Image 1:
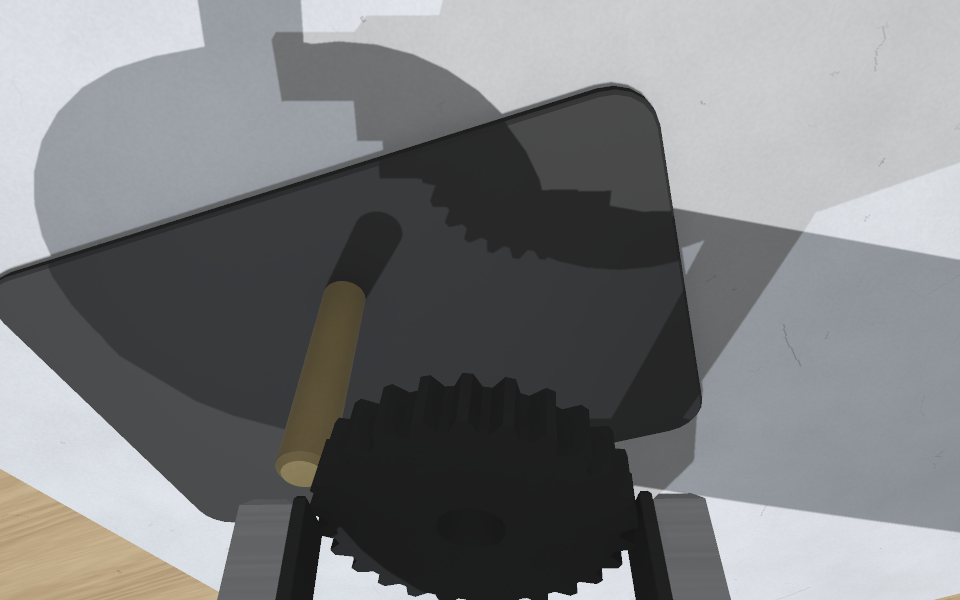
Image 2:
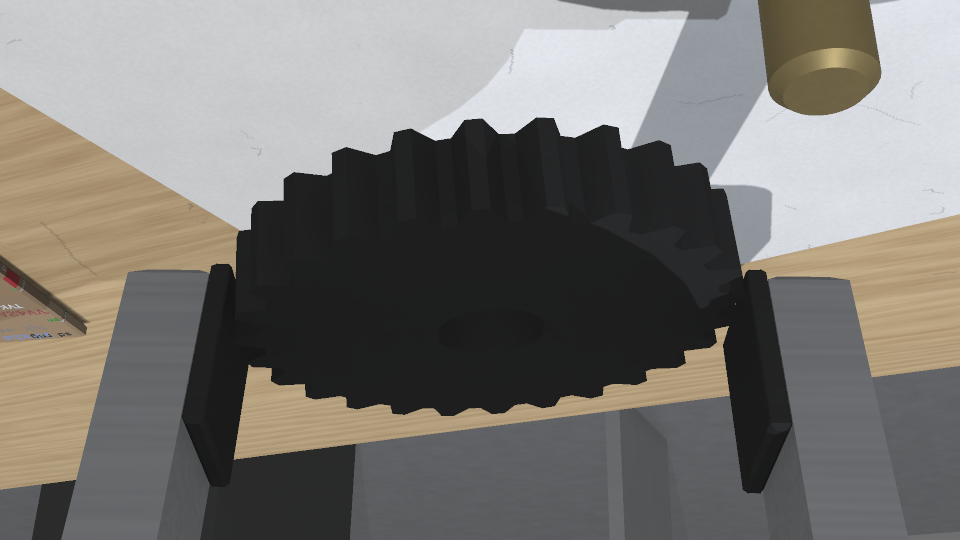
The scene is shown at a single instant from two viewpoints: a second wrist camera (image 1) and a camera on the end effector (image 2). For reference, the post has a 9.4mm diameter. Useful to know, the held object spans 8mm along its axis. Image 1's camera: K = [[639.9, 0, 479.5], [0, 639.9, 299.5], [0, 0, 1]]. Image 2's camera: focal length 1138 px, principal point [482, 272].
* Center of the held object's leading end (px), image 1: [475, 481]
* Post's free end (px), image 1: [302, 474]
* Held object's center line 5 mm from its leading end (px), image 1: [472, 512]
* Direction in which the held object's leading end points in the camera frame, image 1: [0.07, -0.63, 0.78]
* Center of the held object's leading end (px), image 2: [484, 255]
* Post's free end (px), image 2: [825, 92]
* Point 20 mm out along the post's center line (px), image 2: [856, 306]
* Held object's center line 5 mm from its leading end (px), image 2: [489, 305]
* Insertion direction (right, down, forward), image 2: [0.01, -0.90, 0.44]
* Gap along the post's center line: 10.1 mm
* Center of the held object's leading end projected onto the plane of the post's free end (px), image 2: [486, 159]
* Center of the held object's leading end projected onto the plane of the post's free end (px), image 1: [474, 426]
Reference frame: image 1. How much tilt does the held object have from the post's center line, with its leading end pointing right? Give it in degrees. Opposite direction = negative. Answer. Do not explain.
5
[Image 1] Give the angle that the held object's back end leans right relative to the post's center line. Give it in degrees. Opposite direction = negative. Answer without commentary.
-5
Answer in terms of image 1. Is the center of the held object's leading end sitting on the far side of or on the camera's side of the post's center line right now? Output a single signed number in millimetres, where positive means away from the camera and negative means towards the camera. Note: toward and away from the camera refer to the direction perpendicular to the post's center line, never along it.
-16.1
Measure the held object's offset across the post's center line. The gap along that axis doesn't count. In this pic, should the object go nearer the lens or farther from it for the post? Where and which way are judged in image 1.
Farther
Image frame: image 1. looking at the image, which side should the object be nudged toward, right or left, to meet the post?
left
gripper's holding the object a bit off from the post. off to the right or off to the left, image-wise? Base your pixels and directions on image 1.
to the right
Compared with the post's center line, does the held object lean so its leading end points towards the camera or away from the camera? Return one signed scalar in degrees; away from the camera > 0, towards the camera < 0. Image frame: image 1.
-1
